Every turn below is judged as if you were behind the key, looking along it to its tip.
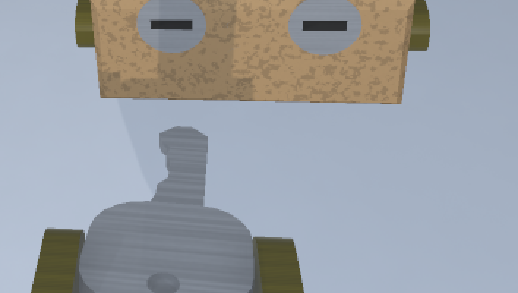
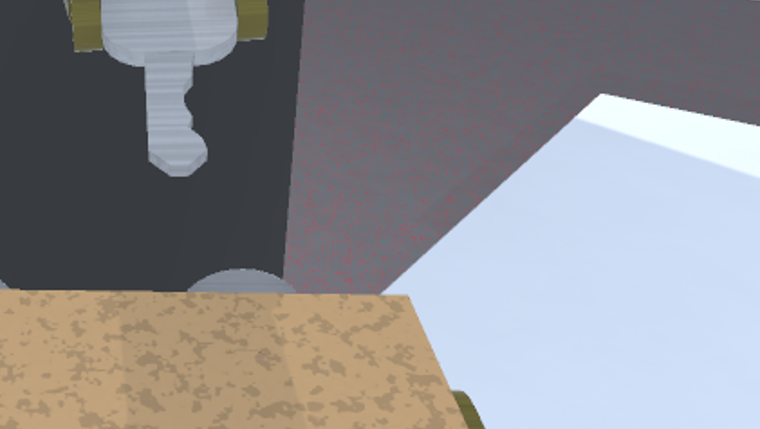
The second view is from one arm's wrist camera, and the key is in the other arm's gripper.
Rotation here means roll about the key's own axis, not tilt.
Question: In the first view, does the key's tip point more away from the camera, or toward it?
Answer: away
